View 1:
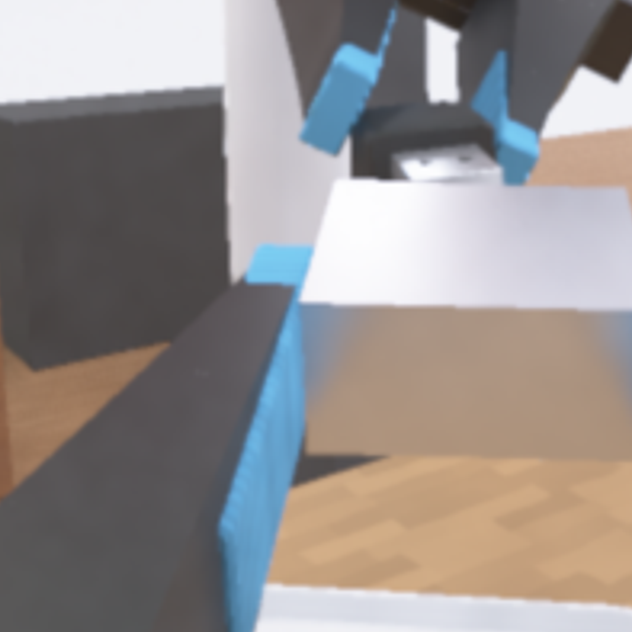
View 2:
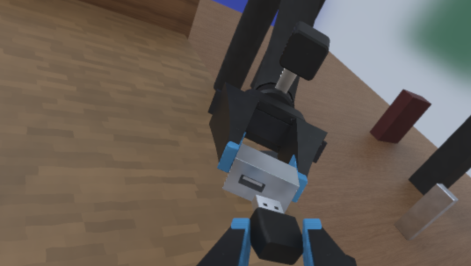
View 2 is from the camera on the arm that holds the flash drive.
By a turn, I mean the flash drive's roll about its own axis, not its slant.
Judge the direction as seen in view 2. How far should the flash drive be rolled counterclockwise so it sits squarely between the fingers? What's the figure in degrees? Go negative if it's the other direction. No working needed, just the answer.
29.0
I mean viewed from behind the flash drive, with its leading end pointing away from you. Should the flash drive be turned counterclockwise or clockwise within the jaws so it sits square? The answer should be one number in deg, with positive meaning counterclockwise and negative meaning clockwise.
29.0
